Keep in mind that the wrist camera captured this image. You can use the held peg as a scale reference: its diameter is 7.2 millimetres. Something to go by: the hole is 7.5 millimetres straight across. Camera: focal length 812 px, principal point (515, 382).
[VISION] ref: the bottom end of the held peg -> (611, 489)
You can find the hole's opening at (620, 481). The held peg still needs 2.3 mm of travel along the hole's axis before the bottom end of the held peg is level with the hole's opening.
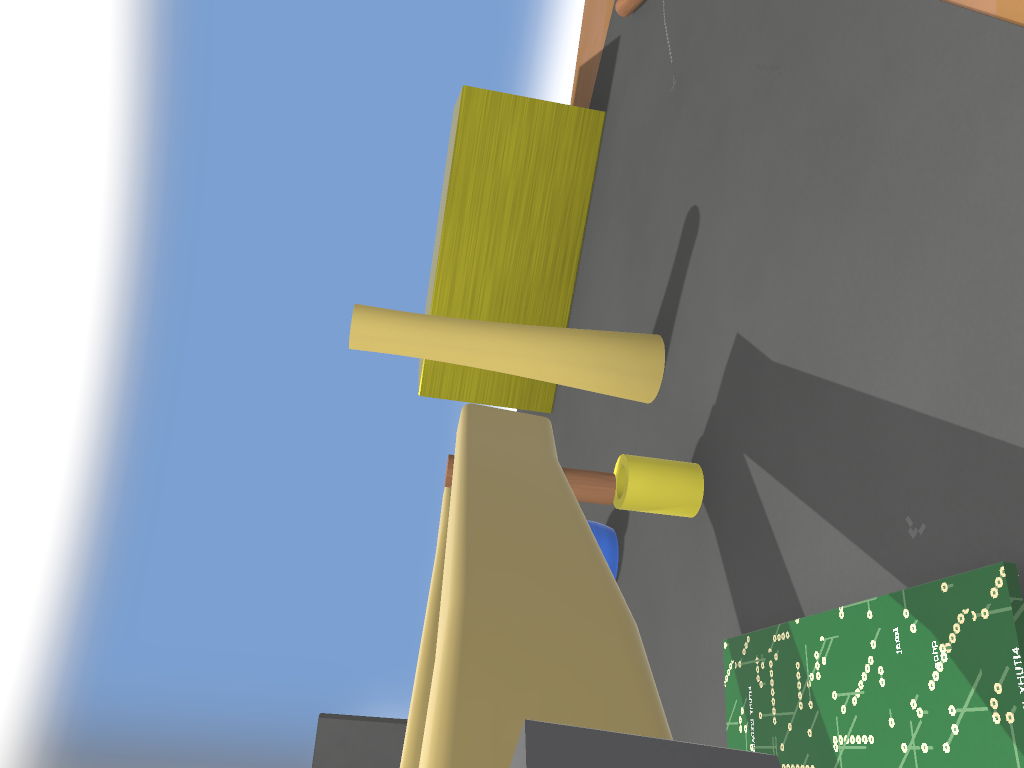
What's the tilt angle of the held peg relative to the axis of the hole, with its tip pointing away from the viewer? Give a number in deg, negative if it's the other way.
-2
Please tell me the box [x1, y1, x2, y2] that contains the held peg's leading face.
[607, 473, 616, 505]
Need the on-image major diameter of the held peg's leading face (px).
32
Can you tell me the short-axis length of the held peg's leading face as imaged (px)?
8
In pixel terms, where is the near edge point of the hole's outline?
(624, 481)
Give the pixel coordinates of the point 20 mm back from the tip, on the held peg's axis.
(524, 479)
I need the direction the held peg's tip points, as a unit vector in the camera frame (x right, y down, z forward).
[0.99, 0.12, 0.11]
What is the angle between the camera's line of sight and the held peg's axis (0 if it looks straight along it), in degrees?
76
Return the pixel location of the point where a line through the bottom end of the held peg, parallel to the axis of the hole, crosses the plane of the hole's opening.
(621, 490)
